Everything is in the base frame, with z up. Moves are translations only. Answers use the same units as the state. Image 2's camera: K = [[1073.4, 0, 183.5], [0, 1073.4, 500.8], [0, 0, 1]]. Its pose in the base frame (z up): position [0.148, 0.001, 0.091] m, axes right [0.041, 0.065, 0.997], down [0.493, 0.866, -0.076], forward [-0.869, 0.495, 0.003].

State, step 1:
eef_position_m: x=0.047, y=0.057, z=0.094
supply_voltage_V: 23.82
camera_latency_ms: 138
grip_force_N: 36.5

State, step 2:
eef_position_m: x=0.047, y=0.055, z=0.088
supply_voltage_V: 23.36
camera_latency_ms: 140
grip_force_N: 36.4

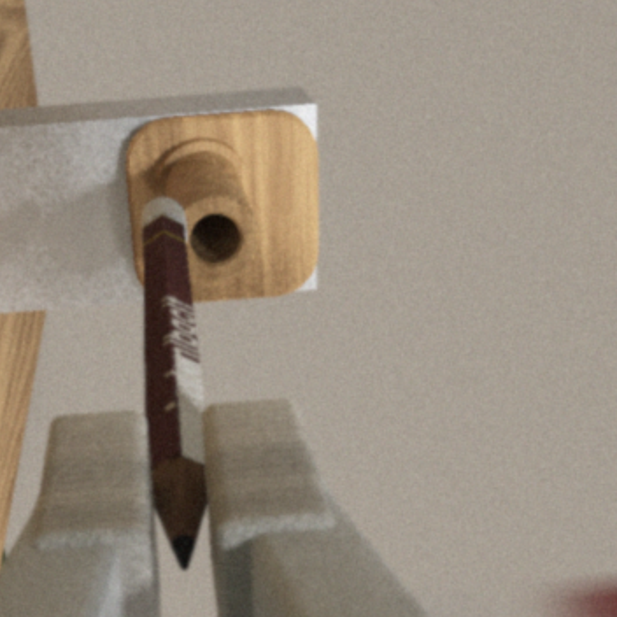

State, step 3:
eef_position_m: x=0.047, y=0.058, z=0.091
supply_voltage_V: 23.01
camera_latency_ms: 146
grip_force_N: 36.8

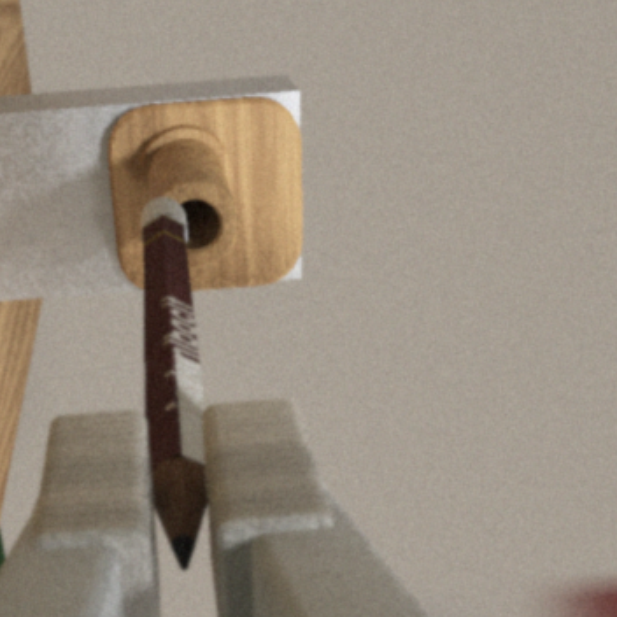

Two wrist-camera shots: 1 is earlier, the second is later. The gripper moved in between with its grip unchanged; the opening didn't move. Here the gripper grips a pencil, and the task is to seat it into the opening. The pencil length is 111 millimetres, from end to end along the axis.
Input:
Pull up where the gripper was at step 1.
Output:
x=0.047, y=0.057, z=0.094
